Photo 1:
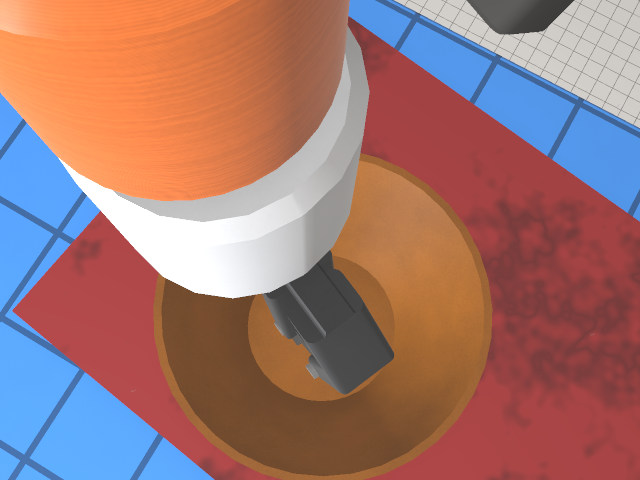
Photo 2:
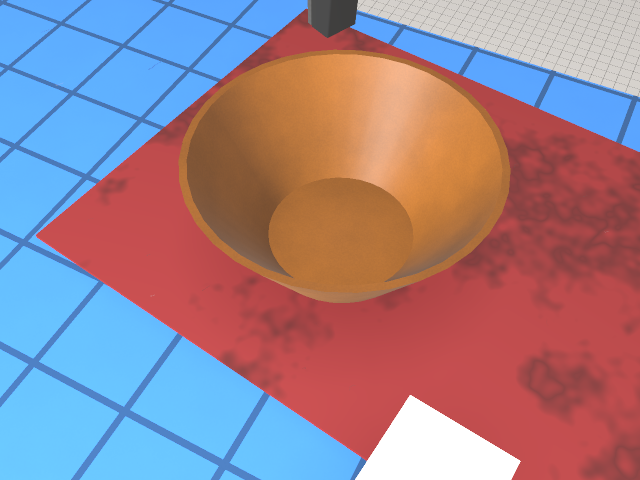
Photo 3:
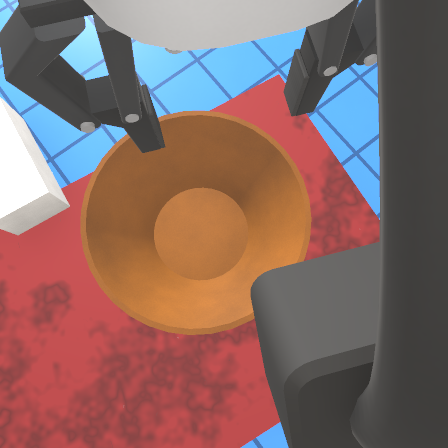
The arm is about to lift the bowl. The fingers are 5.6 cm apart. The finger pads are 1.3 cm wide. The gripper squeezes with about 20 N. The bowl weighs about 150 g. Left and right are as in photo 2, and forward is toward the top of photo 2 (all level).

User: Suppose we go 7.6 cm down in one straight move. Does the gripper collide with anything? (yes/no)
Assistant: no
